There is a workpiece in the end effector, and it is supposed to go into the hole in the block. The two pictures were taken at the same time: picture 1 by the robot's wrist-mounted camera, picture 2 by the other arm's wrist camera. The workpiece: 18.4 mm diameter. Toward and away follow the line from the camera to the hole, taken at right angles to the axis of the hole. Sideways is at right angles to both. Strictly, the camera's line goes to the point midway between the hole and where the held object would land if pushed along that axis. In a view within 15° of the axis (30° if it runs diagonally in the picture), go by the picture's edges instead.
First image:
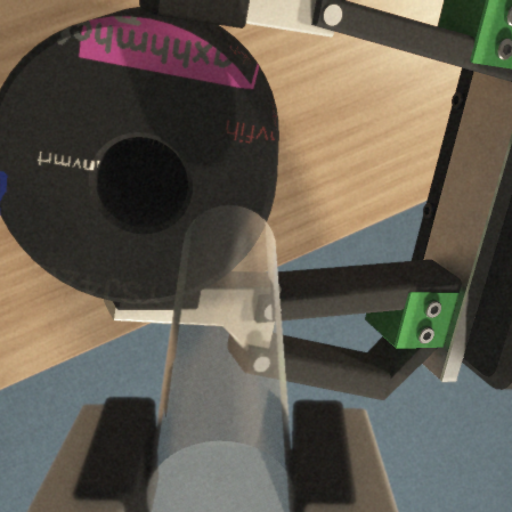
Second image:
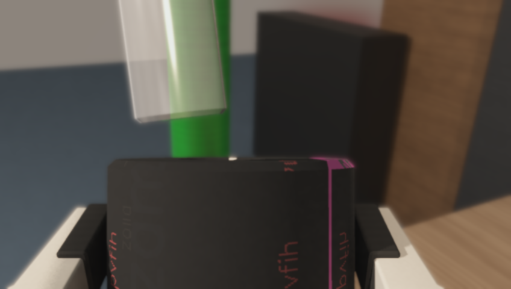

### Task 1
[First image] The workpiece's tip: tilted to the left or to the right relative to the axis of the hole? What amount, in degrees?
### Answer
left, 5°
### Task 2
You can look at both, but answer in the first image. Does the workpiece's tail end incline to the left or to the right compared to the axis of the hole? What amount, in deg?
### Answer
right, 5°
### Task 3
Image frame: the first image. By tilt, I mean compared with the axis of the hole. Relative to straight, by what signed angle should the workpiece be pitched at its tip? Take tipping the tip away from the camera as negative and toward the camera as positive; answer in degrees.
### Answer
-6°
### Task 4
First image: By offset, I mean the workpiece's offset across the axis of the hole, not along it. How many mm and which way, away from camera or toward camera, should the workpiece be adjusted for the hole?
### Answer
2.2 mm toward the camera.
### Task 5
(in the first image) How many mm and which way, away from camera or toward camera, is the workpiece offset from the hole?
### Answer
2.2 mm away from the camera.
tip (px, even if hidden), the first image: (229, 245)
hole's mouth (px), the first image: (140, 184)
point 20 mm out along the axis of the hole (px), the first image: (122, 212)
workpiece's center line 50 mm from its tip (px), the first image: (224, 395)
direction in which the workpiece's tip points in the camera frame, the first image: [-0.02, -0.47, 0.88]
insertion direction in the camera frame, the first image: [0.02, -0.35, 0.93]
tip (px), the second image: (182, 118)
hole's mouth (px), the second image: (222, 158)
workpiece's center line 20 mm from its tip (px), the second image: (169, 19)
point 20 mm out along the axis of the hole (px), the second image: (222, 78)
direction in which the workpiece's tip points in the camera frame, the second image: [0.12, 0.99, 0.06]
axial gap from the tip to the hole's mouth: 8.6 mm
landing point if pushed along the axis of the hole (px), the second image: (182, 161)
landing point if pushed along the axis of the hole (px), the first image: (232, 232)
